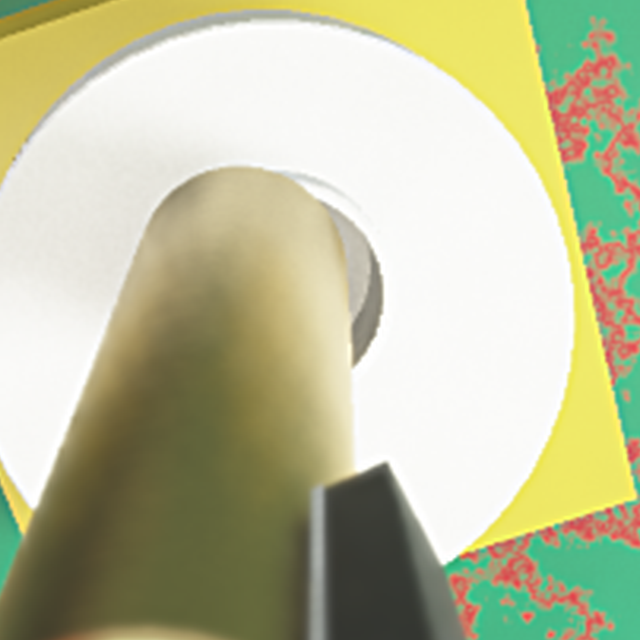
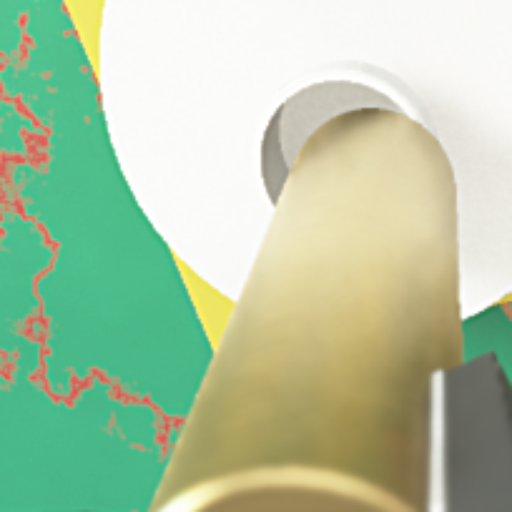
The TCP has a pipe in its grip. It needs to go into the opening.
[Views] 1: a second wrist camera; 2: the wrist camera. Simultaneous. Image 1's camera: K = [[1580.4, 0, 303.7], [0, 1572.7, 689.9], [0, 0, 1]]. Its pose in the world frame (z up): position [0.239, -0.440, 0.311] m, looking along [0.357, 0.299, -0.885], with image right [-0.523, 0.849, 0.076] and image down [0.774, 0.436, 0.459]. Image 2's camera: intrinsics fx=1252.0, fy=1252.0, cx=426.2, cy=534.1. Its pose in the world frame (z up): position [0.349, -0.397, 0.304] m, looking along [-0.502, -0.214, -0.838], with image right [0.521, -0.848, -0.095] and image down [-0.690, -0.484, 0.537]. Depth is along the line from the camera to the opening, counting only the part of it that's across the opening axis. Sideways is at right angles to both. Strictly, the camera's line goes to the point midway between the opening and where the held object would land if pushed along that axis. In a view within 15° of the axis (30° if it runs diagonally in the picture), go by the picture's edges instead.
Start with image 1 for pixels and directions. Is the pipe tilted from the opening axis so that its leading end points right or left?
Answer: Right
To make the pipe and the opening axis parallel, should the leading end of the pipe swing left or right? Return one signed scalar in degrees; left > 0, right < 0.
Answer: 5
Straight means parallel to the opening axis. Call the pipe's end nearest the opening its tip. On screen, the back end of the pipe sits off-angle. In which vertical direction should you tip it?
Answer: Up
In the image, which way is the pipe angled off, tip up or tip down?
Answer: Tip up
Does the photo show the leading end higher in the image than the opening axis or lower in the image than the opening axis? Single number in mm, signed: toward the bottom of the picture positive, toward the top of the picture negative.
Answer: -4.0
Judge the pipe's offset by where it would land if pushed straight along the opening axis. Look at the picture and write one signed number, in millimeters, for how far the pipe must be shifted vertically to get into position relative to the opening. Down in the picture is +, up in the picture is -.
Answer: +4.0 mm
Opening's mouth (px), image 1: [280, 299]
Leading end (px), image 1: [242, 273]
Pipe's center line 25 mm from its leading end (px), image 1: [233, 327]
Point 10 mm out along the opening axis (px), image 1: [285, 317]
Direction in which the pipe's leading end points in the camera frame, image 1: [0.01, -0.50, 0.87]
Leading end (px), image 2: [373, 194]
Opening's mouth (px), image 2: [342, 167]
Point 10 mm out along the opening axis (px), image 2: [333, 185]
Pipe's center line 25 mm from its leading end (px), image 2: [365, 237]
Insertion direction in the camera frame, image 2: [0.10, -0.54, 0.84]
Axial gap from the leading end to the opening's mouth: 1.5 mm
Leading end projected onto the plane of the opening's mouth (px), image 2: [374, 191]
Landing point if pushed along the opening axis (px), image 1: [241, 270]
